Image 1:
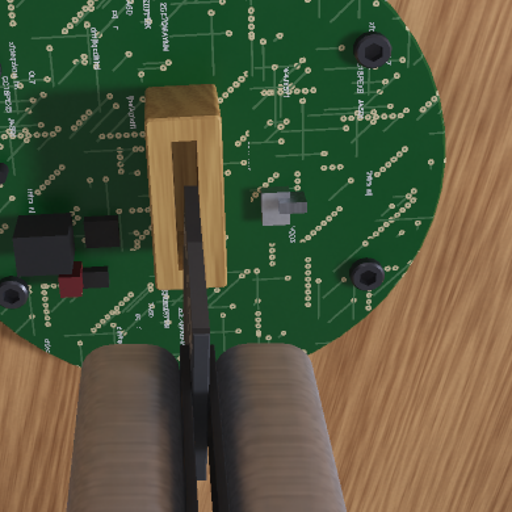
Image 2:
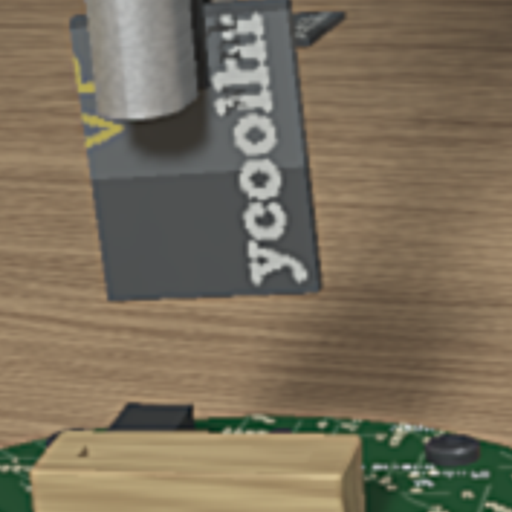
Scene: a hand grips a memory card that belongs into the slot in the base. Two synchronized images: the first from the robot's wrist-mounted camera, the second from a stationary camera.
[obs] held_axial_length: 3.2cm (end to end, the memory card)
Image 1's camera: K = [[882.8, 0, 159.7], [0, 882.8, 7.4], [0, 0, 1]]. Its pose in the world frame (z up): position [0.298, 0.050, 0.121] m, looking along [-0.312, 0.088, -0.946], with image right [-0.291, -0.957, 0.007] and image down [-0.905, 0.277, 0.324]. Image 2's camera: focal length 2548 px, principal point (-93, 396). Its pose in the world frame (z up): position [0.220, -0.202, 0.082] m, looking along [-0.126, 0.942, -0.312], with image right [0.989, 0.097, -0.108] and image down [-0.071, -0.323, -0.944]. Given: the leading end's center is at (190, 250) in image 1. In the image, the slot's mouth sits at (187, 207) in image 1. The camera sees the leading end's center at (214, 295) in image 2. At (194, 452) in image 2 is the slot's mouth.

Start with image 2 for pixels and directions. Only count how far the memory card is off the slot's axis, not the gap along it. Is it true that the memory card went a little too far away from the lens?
No
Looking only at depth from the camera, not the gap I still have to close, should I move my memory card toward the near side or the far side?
Toward the far side.
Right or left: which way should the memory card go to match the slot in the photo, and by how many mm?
Left, 3.4 mm
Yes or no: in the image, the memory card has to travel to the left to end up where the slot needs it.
Yes
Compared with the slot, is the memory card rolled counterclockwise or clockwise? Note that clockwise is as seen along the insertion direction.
clockwise
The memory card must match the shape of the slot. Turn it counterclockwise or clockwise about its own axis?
counterclockwise
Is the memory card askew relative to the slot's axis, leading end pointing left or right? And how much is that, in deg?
right, 3°
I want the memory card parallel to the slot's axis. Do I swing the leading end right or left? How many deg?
left, 3°
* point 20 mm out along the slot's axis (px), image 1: (191, 275)
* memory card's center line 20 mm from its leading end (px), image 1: (195, 341)
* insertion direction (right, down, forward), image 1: [-0.01, -0.32, 0.95]
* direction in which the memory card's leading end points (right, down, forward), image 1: [-0.01, -0.37, 0.93]
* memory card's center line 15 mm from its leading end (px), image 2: (197, 162)
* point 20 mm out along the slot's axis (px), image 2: (181, 281)
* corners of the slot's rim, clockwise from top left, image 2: (86, 443), (315, 447), (307, 461), (76, 457)
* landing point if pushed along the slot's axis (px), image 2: (225, 452)
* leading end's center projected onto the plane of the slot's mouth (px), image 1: (185, 189)
